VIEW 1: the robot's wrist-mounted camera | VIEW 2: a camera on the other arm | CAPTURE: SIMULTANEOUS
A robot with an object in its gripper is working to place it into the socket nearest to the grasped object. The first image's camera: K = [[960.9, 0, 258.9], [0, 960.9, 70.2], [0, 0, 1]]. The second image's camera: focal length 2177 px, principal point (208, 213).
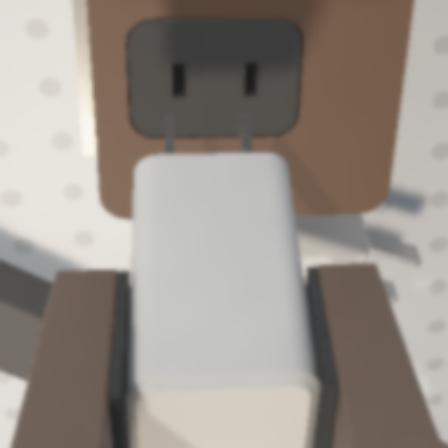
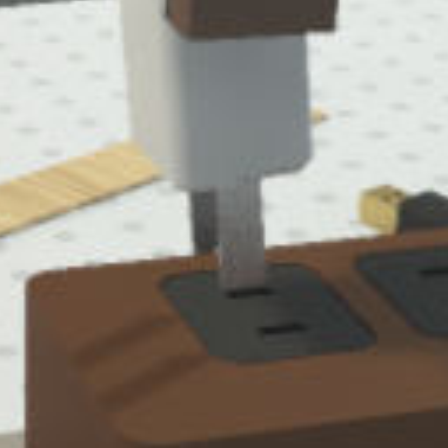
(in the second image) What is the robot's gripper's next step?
Swing the object's rear end 5.9° right and 2.4° to the far side, pivoting on its tip. Shift the object 5.5 mm right. Then slide it straight in.

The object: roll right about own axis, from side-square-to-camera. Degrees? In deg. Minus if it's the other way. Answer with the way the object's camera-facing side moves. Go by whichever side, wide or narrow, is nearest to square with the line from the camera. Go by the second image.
+18.0

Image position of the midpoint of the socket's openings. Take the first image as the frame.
(215, 80)

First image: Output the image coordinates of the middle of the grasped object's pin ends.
(206, 126)

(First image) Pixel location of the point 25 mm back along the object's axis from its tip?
(212, 232)

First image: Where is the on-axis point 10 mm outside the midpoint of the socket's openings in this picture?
(217, 111)

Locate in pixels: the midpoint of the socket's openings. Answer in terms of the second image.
(265, 310)

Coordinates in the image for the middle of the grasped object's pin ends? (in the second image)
(229, 267)

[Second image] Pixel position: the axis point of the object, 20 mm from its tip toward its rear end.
(220, 137)

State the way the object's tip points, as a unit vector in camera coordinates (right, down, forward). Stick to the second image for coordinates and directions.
[0.07, 0.91, 0.42]

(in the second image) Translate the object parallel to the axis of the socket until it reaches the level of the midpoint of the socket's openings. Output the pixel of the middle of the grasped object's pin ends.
(227, 310)

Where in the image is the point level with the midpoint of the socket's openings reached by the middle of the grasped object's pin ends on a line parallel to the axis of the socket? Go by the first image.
(205, 105)

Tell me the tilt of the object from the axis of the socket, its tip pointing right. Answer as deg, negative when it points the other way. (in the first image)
+0.4

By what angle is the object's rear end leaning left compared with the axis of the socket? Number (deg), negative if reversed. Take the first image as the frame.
+0.4
